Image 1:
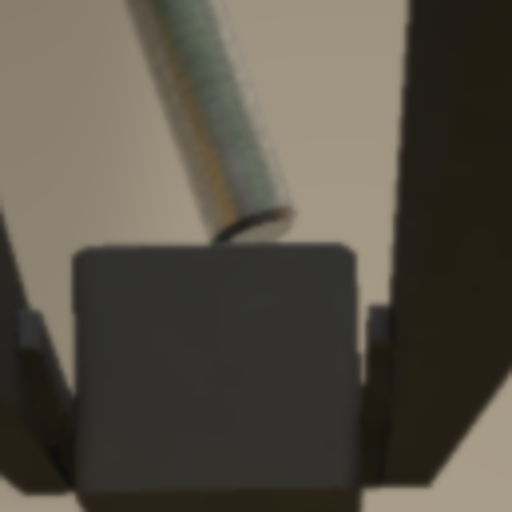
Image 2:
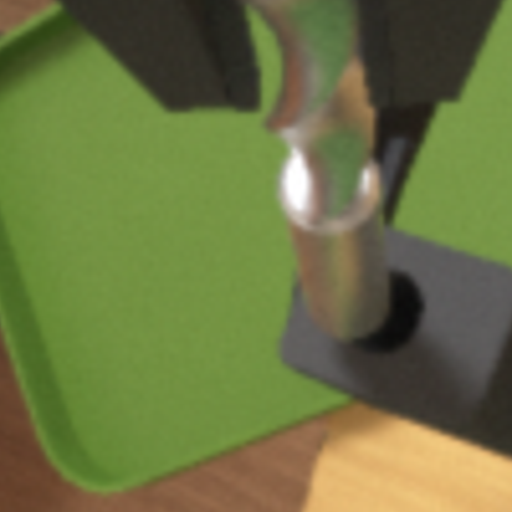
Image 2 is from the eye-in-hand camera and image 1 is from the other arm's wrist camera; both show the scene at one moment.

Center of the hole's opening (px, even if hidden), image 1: (239, 286)
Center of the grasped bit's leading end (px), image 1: (256, 238)
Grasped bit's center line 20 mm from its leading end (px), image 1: (188, 43)
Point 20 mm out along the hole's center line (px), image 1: (235, 97)
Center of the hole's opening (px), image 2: (382, 311)
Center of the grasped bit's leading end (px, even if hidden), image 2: (348, 301)
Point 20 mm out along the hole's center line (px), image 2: (311, 265)
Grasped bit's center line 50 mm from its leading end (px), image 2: (320, 131)
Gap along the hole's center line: 5 mm
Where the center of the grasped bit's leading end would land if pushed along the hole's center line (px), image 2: (366, 313)
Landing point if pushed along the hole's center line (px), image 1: (258, 289)
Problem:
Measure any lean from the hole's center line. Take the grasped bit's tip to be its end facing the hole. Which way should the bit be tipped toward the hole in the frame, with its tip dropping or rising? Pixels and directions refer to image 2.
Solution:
rising
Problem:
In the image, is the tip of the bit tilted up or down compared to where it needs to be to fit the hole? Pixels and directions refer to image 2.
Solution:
down
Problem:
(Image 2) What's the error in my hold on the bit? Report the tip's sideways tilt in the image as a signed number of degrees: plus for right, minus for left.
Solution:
-21.2°
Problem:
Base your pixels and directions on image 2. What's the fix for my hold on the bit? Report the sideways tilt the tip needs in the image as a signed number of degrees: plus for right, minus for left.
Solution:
21.2°
